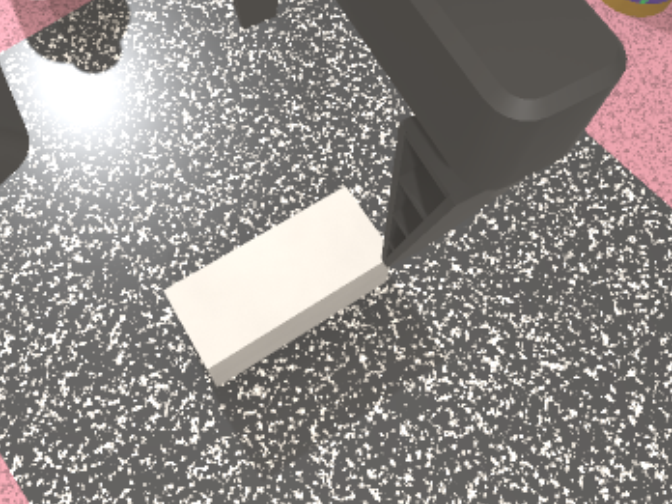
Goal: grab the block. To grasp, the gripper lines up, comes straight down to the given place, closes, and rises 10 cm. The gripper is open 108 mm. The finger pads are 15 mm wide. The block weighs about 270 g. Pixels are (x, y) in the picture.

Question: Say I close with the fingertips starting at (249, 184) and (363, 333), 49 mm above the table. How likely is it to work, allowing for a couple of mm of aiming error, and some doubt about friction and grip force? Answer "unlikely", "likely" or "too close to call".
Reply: too close to call
